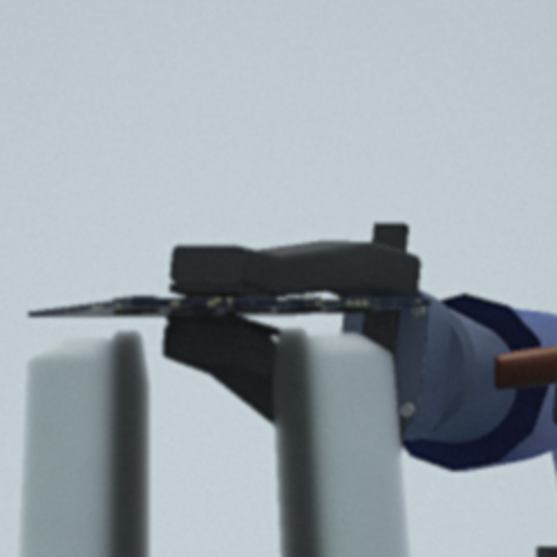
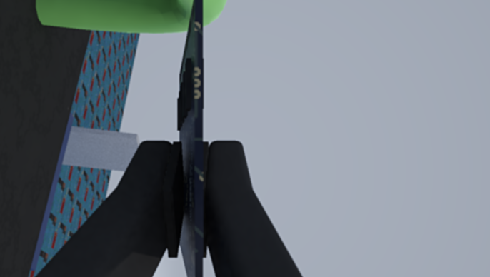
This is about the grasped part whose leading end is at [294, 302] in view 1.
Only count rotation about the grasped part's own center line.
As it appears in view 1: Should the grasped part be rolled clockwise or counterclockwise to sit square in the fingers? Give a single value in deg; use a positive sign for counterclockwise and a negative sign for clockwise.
-9

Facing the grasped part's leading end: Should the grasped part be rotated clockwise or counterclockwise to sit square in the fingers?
clockwise

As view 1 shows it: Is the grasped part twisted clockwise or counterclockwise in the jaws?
counterclockwise
